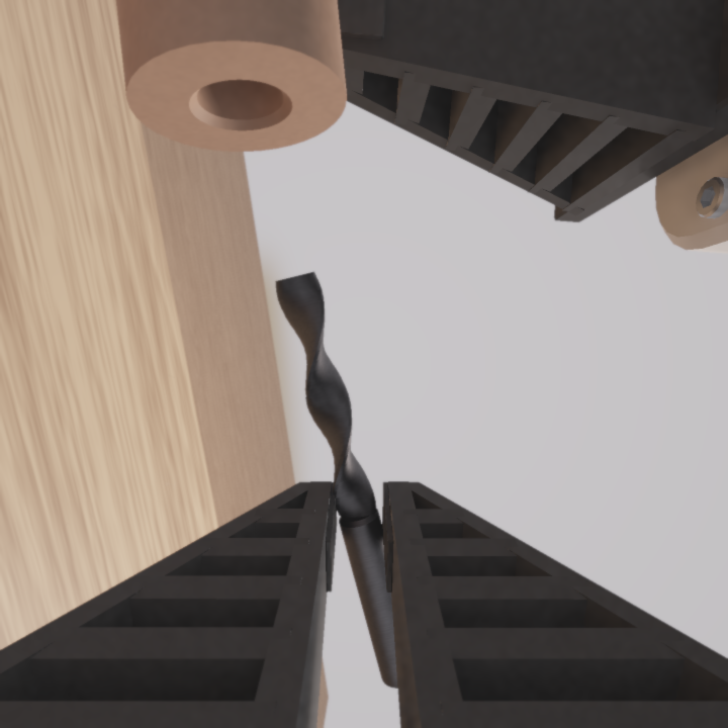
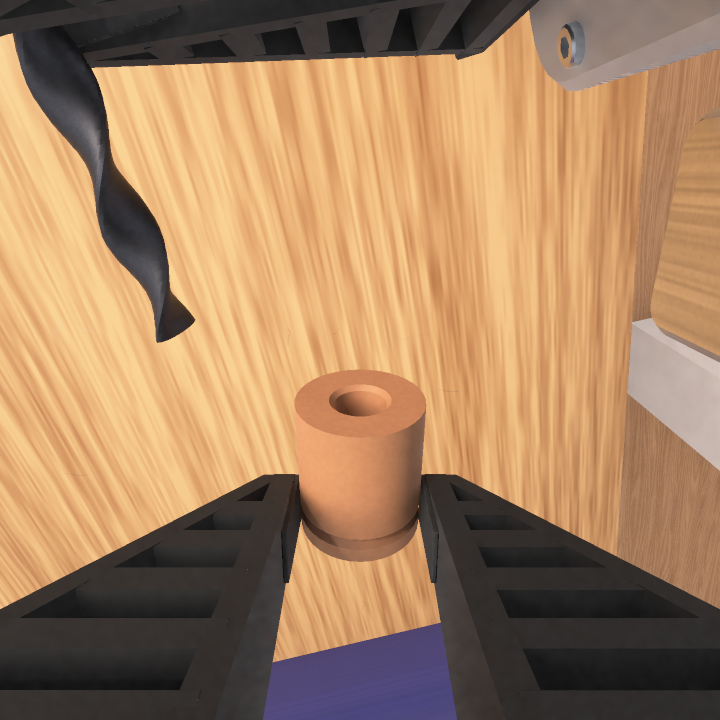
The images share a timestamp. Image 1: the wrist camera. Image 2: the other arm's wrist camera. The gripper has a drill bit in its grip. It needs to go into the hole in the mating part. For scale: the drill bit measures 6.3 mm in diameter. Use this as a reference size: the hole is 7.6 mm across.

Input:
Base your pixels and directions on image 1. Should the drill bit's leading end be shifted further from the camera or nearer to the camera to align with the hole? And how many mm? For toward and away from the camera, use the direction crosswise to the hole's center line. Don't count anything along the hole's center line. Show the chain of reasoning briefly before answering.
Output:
Image 1: leading end at (295, 276), hole at (241, 107)
Image 2: leading end at (176, 330), hole at (360, 399)
Let g be the gap along the axis, d the offset away from image 1's camera, and s the offset to the right in image 1
s ≈ 3.8 mm
In image 1 it looks 20.9 mm out along the axis: 0.89 g + 0.45 d - 0.02 s = 20.9
In image 2 it looks -24.5 mm across the axis (right is positive): -0.99 d - 0.11 s = -24.5
Solving: g = 11.3 mm, d = 24.3 mm
Final answer: 24.3 mm nearer
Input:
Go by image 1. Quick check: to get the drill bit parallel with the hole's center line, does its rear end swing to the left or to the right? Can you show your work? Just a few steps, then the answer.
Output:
Leading end at (295, 276)
50 mm back along its center line: (377, 587)
If it were straight, that would be at (332, 633)
The difference has a component of 54.1 px to the right
At about 6.73 px/mm, that's 54.1 / 6.73 = 8.0 mm
Its rear end leans asin(8.0 / 50) = 9° that way, so its leading end points to the left
Final answer: Left
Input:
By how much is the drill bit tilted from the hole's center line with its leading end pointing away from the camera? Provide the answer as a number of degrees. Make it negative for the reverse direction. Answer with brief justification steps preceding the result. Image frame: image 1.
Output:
If it were straight, the drill bit would be seen about 80° from end-on
It's seen about 90° from end-on
Its rear end leans 90 - 80 = 10° further from the camera, so its leading end points nearer to the camera
Final answer: -10
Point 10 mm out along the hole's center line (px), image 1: (253, 218)
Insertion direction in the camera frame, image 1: [-0.10, -0.99, -0.01]
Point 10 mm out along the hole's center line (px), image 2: (360, 336)
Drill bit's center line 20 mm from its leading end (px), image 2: (106, 177)
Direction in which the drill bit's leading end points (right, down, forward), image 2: [0.18, 0.81, 0.55]
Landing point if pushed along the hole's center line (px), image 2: (188, 402)
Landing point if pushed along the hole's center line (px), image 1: (286, 195)
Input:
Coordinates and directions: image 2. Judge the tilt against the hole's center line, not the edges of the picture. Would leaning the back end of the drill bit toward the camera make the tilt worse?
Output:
Yes
